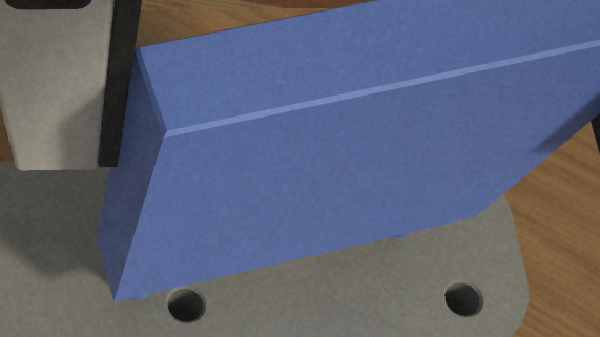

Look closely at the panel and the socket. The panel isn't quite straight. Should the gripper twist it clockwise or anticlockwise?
clockwise

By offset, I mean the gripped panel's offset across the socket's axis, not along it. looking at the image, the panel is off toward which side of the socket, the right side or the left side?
the left side

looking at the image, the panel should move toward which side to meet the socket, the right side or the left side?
the right side

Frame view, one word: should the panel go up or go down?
down

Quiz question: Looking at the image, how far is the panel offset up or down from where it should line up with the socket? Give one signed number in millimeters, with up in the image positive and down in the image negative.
+7.3 mm

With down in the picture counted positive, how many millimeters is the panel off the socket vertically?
-7.3 mm

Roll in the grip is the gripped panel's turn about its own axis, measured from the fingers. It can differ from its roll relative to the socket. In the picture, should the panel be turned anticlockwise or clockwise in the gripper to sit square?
clockwise

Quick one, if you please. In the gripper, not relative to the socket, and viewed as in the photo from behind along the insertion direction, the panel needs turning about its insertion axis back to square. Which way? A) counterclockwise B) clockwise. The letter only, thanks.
B

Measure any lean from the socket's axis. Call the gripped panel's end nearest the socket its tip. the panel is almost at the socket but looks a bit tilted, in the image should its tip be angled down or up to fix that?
its tip should be angled down.

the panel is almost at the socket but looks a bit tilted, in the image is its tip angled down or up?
its tip is angled up.

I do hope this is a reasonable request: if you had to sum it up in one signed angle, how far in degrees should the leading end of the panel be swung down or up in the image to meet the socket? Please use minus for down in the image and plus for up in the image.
-2°
